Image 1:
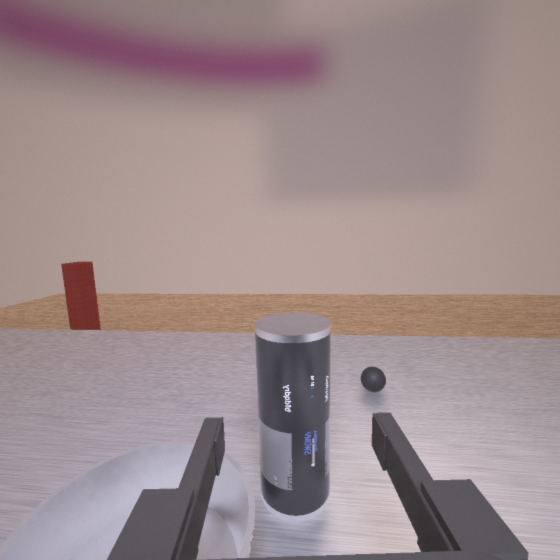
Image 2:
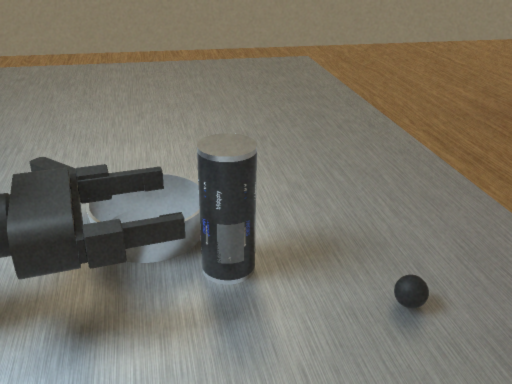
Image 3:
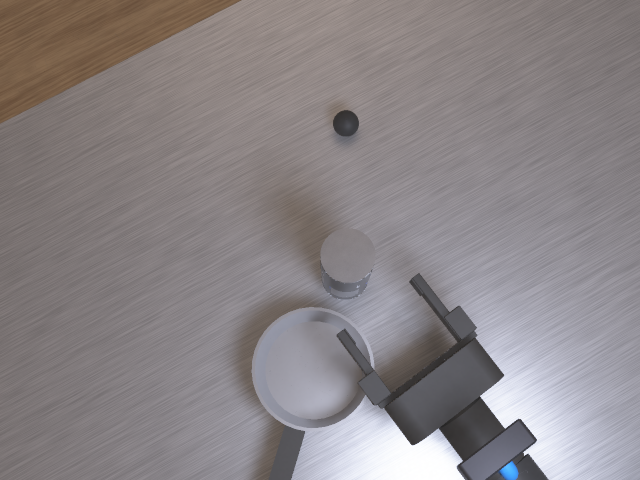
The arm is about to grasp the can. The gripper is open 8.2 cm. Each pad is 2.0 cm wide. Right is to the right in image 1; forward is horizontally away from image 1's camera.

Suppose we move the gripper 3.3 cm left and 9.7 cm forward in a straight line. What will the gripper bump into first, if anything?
The can
